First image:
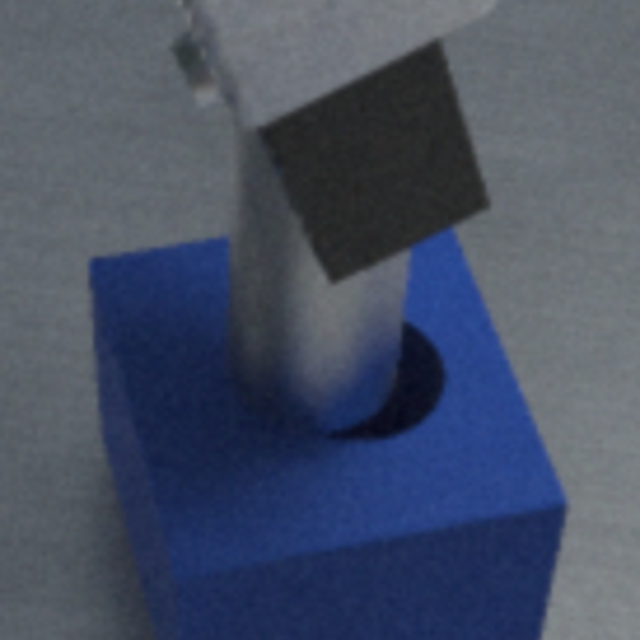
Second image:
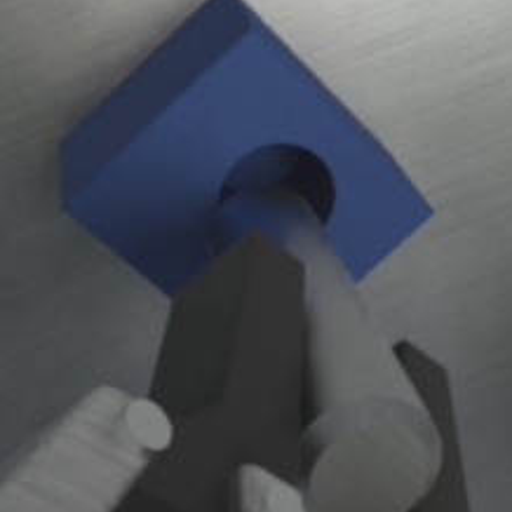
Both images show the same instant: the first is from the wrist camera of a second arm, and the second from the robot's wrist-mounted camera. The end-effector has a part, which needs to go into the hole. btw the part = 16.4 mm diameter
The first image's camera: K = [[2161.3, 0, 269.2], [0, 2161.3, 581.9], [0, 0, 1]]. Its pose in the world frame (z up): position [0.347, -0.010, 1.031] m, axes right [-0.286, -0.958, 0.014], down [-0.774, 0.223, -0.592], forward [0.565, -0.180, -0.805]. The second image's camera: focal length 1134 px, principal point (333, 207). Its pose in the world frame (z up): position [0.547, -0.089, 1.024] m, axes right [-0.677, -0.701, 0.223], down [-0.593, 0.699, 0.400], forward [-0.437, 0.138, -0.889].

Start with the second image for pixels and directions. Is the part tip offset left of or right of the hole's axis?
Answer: Left
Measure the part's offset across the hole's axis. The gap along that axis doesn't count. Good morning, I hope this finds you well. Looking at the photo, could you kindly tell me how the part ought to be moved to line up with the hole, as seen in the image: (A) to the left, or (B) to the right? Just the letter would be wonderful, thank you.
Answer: B
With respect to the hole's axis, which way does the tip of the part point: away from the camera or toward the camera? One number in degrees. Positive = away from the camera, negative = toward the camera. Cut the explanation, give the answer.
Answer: 1
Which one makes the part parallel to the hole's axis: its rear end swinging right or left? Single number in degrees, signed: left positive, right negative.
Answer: 1
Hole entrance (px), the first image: (355, 373)
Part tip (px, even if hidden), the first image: (310, 381)
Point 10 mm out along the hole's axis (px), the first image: (360, 302)
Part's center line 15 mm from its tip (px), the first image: (318, 270)
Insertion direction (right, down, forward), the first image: [-0.01, 0.59, 0.81]
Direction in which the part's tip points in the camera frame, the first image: [-0.03, 0.60, 0.80]
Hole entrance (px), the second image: (277, 198)
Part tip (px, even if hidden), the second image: (260, 231)
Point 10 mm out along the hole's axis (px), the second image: (290, 226)
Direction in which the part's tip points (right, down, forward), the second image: [-0.24, -0.38, 0.89]
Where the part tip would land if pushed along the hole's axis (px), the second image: (259, 226)
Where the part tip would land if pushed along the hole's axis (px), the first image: (309, 392)
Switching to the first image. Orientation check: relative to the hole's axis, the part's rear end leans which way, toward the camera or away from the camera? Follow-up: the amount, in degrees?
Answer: Away, 1 degree
